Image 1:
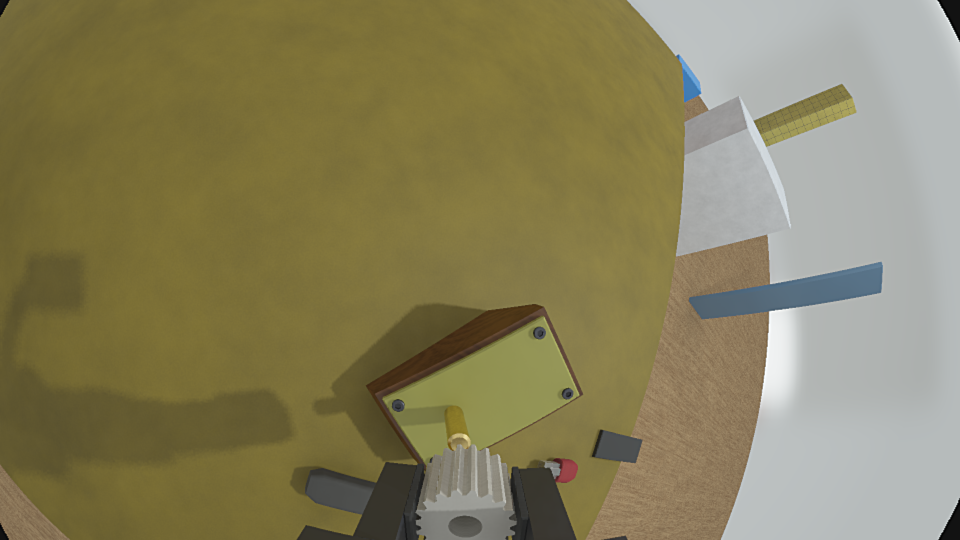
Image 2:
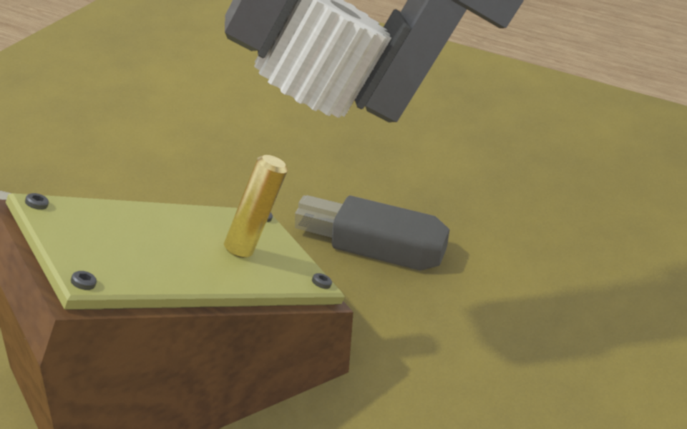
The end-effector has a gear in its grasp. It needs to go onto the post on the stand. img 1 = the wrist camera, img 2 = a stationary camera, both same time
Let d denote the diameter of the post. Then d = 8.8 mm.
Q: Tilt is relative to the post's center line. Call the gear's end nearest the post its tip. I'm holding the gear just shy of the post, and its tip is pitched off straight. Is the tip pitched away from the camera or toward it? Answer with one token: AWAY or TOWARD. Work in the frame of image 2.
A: TOWARD
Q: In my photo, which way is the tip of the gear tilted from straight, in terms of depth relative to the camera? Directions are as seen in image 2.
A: Toward the camera
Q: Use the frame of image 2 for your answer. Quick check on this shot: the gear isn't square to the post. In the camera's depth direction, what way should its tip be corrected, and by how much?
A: Away from the camera, 2°
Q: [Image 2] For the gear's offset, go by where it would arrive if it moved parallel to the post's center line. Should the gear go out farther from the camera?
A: No
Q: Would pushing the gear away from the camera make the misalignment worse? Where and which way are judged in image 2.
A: Yes
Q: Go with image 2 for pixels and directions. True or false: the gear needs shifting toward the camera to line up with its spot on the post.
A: True
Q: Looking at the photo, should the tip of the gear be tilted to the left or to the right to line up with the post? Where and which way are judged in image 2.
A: To the right.
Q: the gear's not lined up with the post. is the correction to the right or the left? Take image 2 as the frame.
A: to the right
